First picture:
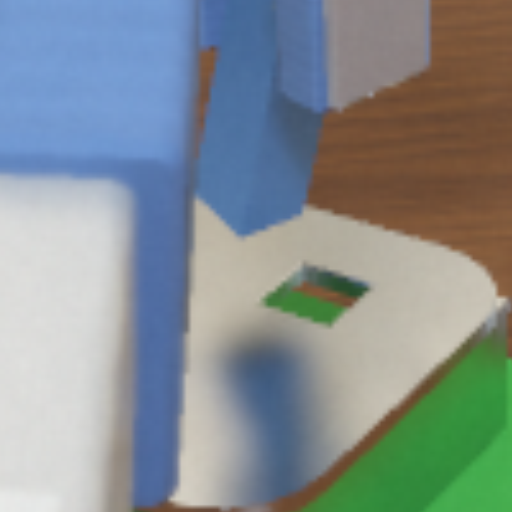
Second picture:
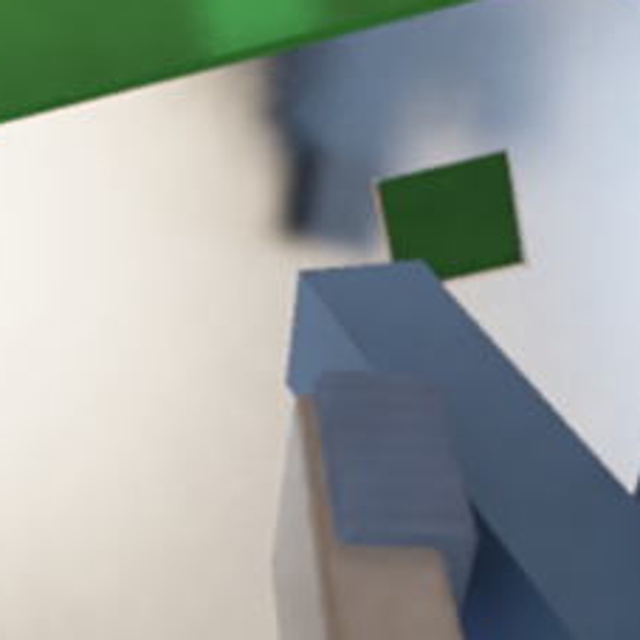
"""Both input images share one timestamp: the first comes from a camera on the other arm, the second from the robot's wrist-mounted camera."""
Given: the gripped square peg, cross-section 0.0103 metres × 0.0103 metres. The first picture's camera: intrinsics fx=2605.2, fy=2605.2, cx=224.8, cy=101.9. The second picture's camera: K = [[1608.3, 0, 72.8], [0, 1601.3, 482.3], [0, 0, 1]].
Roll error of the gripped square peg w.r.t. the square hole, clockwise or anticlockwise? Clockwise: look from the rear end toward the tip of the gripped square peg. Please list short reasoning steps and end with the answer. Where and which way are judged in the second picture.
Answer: Across its tip, its midline runs from (291, 327) to (412, 317)
Matched to the square hole, that would run from (292, 345) to (411, 299)
So it's rolled about 18° clockwise
=> clockwise
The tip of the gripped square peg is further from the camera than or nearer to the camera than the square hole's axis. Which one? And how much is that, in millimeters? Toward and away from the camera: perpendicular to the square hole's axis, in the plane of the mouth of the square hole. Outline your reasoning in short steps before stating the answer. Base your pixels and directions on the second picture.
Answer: The second picture: tip at (352, 322), square hole at (451, 225)
The first picture: tip at (247, 203), square hole at (314, 293)
Let g be the gap along the axis, d the offset away from the second picture's camera, and s the offset to the right in the second picture
s ≈ -9.7 mm
In the second picture it looks 4.7 mm out along the axis: 0.48 g + 0.88 d + 0.06 s = 4.7
In the first picture it looks 11.8 mm out along the axis: 0.85 g - 0.45 d - 0.27 s = 11.8
Solving: g = 10.8 mm, d = 0.1 mm
=> 0.1 mm further
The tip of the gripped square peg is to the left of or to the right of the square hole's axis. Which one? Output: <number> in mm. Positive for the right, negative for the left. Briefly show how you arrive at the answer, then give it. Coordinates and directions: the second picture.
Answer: Tip at (352, 322), square hole at (451, 225)
Gap along the axis ≈ 10.9 mm
Pushed straight in, it lands at (339, 258)
Its miss has a component of 117.0 px to the left
Scale that way ≈ 12.1 px/mm
Offset = 117.0 / 12.1 = 9.7 mm
=> -9.7
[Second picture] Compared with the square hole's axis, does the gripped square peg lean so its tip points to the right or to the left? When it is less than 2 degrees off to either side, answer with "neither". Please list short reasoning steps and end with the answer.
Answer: Tip at (352, 322)
30 mm back along its center line: (518, 539)
If it were straight, that would be at (397, 555)
The difference has a component of 120.4 px to the right
At about 15.77 px/mm, that's 120.4 / 15.77 = 7.6 mm
Its rear end leans asin(7.6 / 30) = 15° that way, so its tip points to the left
=> left
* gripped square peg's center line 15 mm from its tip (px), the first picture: (265, 113)
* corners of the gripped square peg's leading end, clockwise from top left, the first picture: (192, 192), (254, 168), (302, 214), (239, 239)
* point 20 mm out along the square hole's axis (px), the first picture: (311, 157)
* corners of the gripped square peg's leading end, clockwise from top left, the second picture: (297, 269), (421, 259), (403, 372), (284, 383)
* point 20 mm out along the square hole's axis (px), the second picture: (492, 348)
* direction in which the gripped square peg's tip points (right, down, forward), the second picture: [-0.22, -0.55, 0.80]
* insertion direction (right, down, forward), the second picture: [0.04, -0.59, 0.81]
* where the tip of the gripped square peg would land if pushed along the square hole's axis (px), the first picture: (250, 275)
